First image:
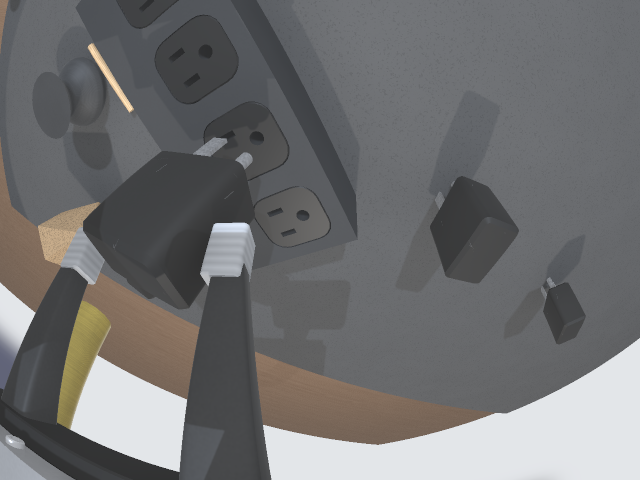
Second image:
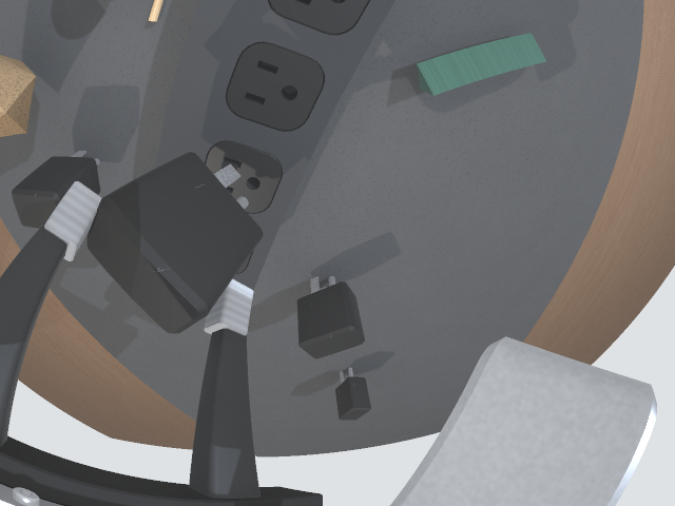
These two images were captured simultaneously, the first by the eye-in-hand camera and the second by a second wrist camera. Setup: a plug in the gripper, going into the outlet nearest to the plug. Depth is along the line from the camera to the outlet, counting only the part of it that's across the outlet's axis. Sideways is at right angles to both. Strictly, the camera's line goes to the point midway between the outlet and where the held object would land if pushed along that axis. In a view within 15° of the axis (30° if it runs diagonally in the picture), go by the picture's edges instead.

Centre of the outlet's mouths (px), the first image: [244, 144]
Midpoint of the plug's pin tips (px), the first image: [235, 155]
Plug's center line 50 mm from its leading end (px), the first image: [140, 251]
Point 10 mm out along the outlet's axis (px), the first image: [236, 154]
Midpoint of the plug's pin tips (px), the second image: [233, 190]
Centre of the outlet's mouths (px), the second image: [239, 179]
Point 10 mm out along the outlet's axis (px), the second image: [235, 190]
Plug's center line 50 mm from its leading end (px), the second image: [150, 262]
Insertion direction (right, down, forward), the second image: [-0.11, -0.66, 0.74]
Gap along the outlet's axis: 10 mm
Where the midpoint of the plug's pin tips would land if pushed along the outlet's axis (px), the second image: [237, 179]
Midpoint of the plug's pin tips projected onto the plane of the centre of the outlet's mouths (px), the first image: [243, 145]
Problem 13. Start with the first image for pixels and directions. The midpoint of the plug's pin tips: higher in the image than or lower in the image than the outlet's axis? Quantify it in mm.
Lower, 1 mm
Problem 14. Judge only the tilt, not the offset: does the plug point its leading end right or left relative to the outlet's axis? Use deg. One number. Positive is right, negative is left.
+17
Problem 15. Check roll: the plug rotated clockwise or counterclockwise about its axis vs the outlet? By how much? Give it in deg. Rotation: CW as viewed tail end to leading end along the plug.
Clockwise, 26°
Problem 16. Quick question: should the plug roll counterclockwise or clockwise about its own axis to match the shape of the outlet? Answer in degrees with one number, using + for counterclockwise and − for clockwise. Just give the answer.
+26
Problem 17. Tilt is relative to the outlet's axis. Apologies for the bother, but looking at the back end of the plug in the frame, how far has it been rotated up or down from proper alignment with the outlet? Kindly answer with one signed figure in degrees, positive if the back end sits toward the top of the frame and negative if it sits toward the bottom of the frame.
-7°
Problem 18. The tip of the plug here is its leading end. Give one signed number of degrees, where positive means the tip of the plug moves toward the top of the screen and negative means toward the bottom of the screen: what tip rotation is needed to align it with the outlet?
-7
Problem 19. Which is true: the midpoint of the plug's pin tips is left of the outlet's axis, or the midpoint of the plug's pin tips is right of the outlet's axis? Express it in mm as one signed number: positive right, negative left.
-1
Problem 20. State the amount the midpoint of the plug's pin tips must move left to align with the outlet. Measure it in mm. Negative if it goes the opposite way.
-1
